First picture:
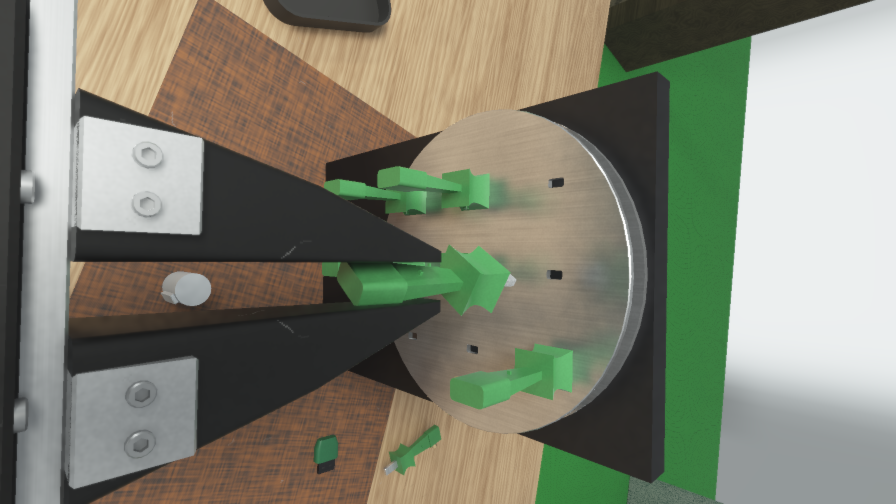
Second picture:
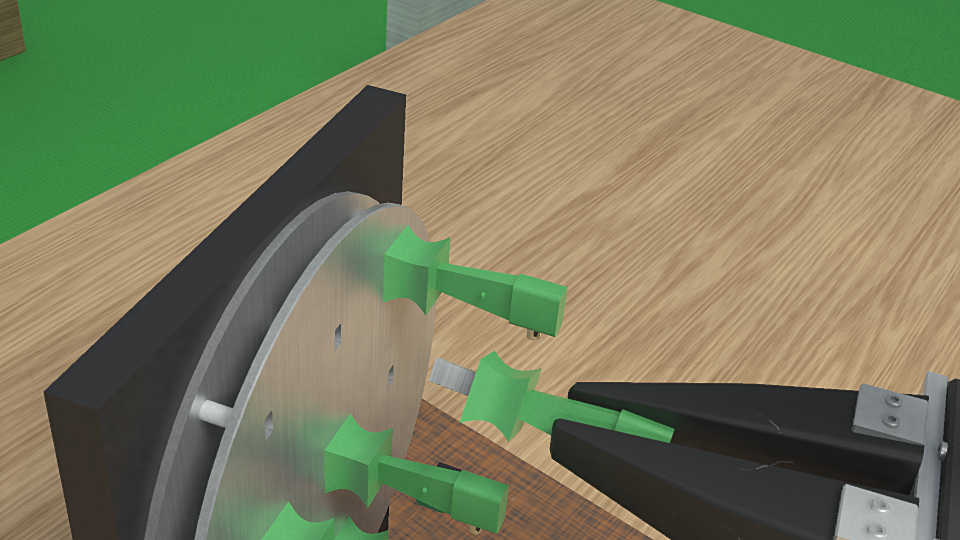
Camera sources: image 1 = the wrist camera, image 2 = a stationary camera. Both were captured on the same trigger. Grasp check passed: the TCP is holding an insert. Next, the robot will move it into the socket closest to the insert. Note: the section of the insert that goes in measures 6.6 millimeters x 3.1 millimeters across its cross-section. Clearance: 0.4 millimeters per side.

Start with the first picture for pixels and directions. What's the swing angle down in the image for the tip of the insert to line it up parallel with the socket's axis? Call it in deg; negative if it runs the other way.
0

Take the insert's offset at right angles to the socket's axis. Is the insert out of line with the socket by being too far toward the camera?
No

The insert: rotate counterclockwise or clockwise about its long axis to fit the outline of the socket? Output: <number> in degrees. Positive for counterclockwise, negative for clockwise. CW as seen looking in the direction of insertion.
30

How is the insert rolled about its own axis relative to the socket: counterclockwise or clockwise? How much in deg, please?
clockwise, 30 degrees

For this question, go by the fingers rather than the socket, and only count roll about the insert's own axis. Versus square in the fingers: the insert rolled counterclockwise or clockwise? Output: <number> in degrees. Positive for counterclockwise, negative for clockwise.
-30

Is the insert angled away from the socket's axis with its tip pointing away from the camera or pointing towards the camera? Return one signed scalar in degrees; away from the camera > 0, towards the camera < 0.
-5

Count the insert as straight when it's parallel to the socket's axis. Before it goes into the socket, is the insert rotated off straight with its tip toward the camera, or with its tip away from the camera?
It's rotated with its tip toward the camera.
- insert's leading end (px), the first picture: x=509, y=278
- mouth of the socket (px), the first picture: x=554, y=274
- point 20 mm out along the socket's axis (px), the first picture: x=526, y=275
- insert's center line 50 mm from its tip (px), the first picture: x=396, y=280
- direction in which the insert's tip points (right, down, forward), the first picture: [0.77, 0.02, 0.64]
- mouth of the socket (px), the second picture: x=337, y=337
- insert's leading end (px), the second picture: x=433, y=369
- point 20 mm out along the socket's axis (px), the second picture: x=404, y=357
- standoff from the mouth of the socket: 28 mm
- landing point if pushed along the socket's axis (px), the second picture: x=339, y=339
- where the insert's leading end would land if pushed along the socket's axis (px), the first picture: x=551, y=276
